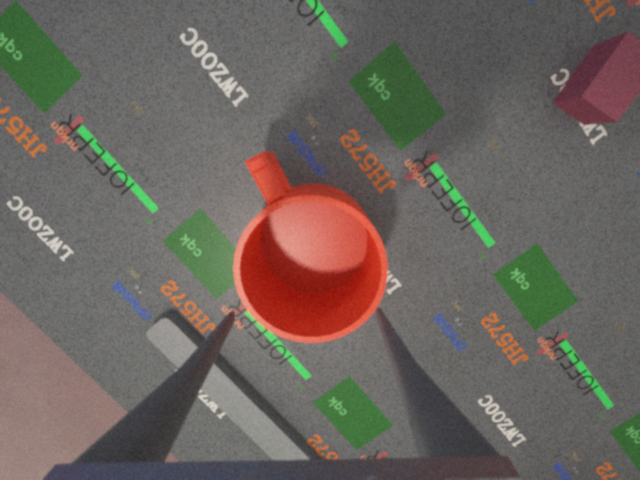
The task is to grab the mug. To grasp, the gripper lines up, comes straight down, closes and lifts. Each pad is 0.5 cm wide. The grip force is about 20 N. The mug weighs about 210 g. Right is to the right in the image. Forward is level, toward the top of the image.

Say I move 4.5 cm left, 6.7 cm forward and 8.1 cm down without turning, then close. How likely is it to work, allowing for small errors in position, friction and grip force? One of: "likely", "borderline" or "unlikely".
unlikely
